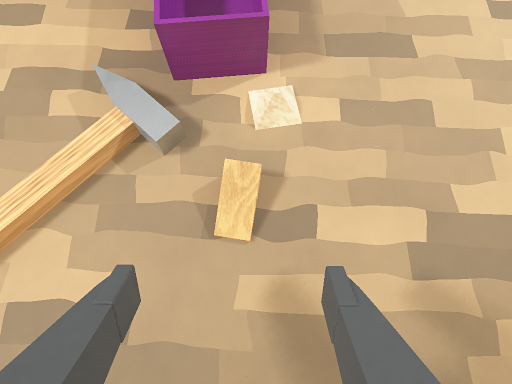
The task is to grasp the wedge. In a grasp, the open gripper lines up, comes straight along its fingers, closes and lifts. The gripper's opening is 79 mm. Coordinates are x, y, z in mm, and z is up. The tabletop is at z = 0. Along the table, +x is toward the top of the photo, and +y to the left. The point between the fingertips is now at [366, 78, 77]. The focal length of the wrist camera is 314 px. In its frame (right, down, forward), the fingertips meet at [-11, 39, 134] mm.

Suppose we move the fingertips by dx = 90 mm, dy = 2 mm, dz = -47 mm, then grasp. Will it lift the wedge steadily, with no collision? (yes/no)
no
